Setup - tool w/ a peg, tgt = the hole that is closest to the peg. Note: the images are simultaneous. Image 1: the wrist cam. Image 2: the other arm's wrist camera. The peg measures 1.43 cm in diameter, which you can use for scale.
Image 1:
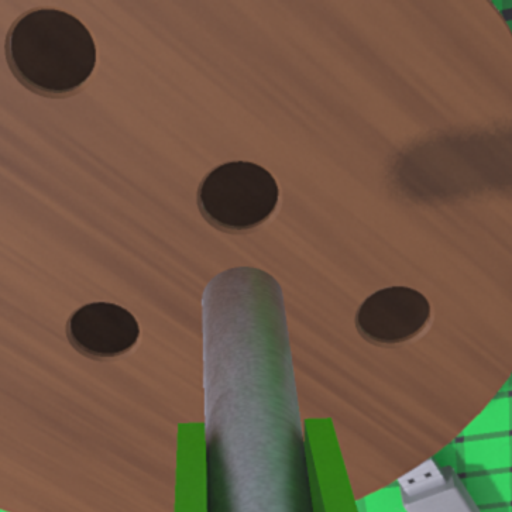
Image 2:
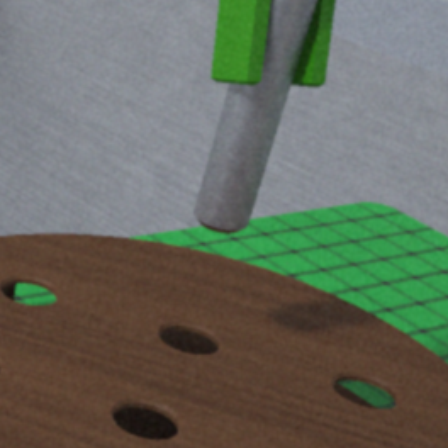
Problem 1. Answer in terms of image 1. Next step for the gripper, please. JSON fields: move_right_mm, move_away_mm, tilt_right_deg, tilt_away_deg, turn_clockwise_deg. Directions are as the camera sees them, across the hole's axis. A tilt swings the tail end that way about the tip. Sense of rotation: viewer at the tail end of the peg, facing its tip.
{"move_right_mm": -0.1, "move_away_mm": 0.4, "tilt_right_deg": -2, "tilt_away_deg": 0, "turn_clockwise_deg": 0}
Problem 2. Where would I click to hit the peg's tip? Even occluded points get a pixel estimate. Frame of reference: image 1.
[242, 293]
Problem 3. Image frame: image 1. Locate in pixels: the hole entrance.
[239, 198]
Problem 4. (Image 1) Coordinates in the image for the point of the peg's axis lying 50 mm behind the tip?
[259, 507]
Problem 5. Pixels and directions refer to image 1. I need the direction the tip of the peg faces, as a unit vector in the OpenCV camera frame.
[-0.01, -0.63, 0.78]
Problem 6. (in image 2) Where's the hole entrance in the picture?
[190, 337]
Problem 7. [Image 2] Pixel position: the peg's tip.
[218, 225]
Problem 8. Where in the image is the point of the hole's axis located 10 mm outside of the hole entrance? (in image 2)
[198, 306]
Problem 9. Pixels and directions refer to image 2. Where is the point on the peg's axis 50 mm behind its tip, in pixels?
[273, 37]
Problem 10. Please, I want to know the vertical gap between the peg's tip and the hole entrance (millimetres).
34.2 mm
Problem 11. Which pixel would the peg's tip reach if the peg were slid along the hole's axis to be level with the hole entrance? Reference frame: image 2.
[189, 337]
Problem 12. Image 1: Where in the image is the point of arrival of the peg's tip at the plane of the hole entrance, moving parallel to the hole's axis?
[240, 196]
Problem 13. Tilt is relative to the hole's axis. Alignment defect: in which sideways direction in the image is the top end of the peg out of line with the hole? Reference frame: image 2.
Right
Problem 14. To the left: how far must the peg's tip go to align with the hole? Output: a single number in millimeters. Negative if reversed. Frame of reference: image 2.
-0.1
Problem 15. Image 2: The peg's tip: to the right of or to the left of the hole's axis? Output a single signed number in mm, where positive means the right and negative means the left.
-0.1
